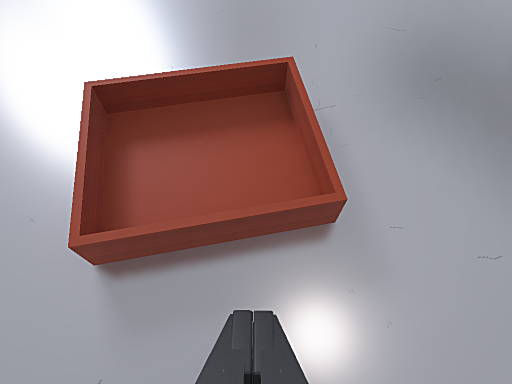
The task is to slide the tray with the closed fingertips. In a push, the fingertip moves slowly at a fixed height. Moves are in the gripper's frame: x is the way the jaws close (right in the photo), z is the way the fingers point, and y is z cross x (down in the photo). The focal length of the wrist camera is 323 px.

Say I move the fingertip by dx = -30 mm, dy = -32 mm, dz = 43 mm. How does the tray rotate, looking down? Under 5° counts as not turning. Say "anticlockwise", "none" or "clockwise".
clockwise

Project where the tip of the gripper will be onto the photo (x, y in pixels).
(190, 202)

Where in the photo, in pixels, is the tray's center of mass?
(205, 154)

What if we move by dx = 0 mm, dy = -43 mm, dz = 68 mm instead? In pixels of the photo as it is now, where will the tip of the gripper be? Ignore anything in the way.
(255, 164)
